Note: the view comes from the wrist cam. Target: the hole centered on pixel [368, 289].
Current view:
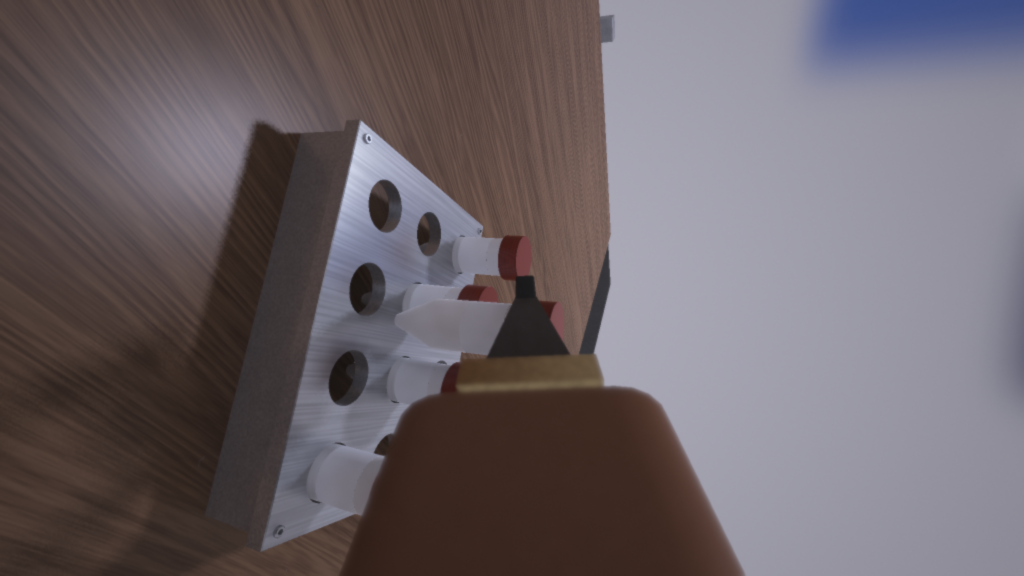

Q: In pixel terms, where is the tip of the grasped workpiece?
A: (398, 319)
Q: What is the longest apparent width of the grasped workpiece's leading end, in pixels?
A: 12
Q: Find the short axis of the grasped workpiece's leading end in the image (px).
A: 7
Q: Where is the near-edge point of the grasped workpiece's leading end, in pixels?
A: (394, 319)
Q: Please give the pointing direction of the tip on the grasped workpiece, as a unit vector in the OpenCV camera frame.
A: [-0.94, -0.06, 0.32]
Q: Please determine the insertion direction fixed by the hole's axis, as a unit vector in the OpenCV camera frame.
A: [-0.93, -0.09, 0.35]
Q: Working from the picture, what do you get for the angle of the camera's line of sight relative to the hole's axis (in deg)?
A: 50.8
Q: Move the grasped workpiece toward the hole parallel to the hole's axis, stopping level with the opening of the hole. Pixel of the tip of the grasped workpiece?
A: (381, 317)
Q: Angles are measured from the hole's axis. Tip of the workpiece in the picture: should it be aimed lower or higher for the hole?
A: higher
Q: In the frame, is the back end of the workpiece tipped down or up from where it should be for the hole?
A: up
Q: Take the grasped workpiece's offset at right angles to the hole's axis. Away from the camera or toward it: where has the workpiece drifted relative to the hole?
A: Away from it
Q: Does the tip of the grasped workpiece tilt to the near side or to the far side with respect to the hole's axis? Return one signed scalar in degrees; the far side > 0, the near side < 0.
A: -1.3
